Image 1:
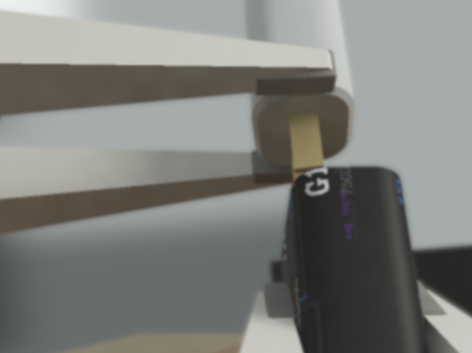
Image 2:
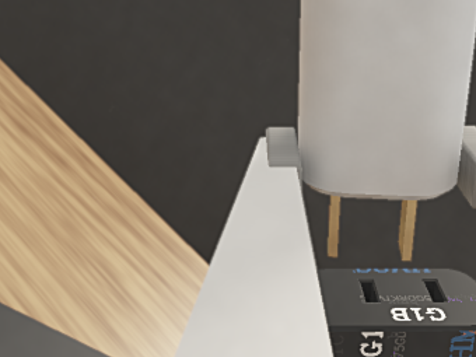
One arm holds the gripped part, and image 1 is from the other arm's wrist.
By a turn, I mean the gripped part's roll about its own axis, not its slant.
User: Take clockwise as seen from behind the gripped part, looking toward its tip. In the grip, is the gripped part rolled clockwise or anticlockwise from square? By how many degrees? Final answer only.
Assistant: 6.5° clockwise
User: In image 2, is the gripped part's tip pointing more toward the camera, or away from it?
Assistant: Away
